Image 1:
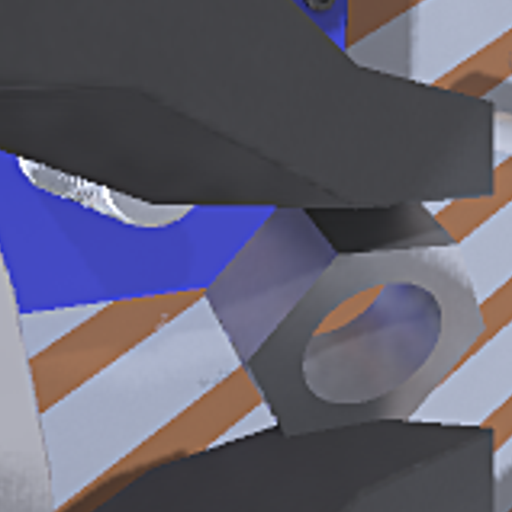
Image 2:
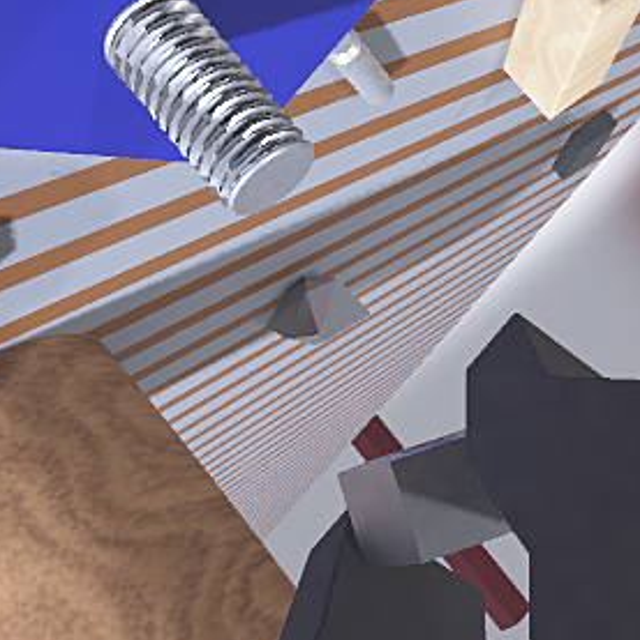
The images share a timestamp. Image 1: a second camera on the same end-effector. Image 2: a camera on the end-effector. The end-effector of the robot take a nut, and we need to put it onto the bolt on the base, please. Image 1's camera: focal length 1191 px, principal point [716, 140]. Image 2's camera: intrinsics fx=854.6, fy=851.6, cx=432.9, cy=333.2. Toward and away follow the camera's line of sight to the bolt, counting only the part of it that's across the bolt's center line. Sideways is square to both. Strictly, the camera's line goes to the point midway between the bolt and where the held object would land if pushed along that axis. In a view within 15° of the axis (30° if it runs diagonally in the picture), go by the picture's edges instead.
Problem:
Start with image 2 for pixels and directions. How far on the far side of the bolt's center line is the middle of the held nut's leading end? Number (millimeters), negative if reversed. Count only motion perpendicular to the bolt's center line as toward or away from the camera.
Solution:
2
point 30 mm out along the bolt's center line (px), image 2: [448, 394]
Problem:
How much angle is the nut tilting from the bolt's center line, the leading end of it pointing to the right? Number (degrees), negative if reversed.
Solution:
21
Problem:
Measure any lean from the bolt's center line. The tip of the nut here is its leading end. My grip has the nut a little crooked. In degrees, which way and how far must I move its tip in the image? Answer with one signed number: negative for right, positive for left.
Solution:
21°
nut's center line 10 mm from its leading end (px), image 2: [467, 531]
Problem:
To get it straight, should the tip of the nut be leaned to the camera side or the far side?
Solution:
Lean it 3° to the far side.
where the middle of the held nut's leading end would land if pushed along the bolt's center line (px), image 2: [249, 209]
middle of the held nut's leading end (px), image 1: [326, 278]
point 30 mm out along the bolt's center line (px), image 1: [310, 226]
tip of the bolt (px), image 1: [158, 175]
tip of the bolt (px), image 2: [273, 182]
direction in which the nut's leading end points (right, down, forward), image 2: [-0.31, -0.94, 0.10]
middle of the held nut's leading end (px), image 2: [437, 440]
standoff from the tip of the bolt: 33 mm
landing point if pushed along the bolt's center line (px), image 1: [157, 214]
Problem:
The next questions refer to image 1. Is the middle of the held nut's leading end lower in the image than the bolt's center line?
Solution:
yes
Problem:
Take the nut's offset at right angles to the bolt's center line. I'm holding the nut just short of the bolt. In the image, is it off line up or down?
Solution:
down
